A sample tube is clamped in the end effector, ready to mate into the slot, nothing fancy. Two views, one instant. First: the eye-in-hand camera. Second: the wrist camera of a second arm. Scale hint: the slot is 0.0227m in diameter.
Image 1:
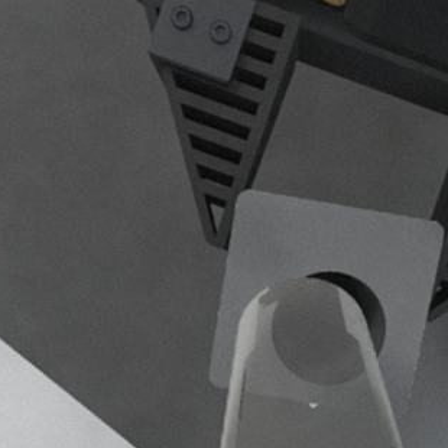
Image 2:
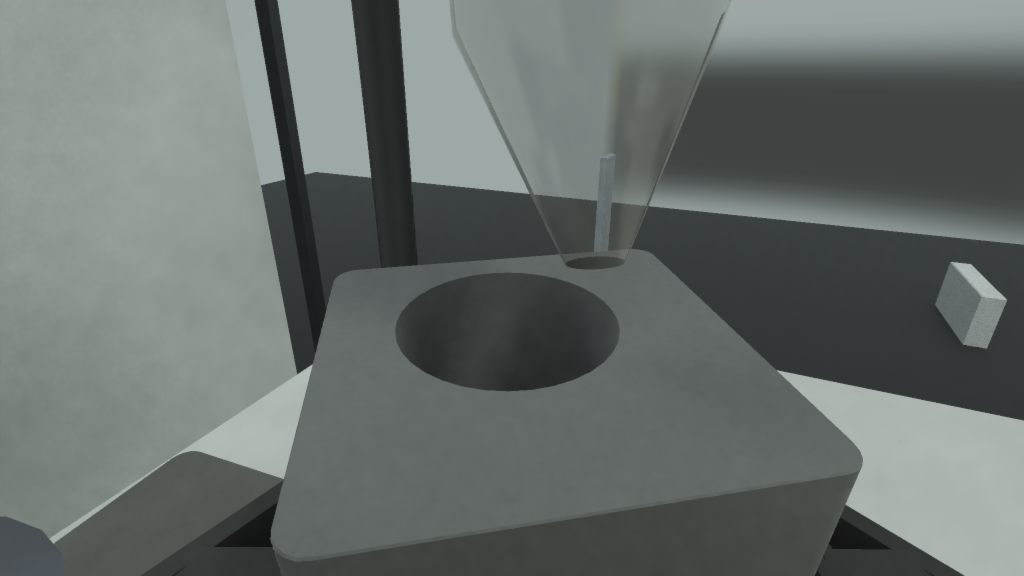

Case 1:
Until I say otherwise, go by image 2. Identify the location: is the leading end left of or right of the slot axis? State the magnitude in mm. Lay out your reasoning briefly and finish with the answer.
Leading end at (594, 262), slot at (507, 320)
Gap along the axis ≈ 8.3 mm
Pushed straight in, it lands at (588, 341)
Its miss has a component of 81.5 px right
Scale that way ≈ 10.08 px/mm
Offset = 81.5 / 10.08 = 8.1 mm
=> right, 8.1 mm
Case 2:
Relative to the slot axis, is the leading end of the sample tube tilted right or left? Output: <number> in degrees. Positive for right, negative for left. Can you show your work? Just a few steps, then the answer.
Leading end at (594, 262)
10 mm back along its center line: (590, 146)
If it were straight, that would be at (604, 148)
The difference has a component of 11.8 px left
At about 12.33 px/mm, that's 11.8 / 12.33 = 1.0 mm
Its back end leans asin(1.0 / 10) = 6° that way, so its leading end points right
=> 6
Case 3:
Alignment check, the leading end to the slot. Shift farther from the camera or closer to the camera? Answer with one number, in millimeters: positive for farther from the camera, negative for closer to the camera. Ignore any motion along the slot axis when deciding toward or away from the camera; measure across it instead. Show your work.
Leading end at (594, 262), slot at (507, 320)
Gap along the axis ≈ 8.3 mm
Pushed straight in, it lands at (588, 341)
Its miss has a component of 16.6 px closer to the camera
Scale that way ≈ 5.36 px/mm
Offset = 16.6 / 5.36 = 3.1 mm
=> 3.1
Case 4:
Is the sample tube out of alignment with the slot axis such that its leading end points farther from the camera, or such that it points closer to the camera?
closer
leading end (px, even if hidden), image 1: (299, 301)
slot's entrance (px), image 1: (328, 328)
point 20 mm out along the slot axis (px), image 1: (336, 344)
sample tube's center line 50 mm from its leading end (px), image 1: (308, 434)
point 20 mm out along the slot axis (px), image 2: (507, 118)
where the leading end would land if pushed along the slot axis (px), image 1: (298, 297)
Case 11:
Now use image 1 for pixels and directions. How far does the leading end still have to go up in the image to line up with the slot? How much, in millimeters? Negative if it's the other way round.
-6.2
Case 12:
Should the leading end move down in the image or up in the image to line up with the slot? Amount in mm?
down, 6.2 mm
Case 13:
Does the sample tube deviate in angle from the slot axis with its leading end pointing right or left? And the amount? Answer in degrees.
0 degrees
